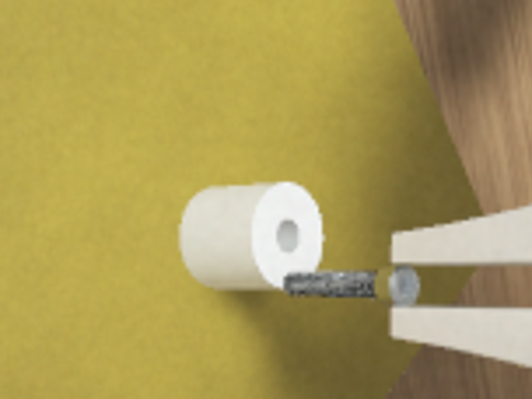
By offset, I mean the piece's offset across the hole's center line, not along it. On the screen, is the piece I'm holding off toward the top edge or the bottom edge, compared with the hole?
bottom
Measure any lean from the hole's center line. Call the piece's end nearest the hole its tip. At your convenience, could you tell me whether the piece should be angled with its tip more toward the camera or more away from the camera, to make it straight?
Toward
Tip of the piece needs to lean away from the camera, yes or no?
No
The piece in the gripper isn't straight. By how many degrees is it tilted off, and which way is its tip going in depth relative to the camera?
7°, tip away from the camera
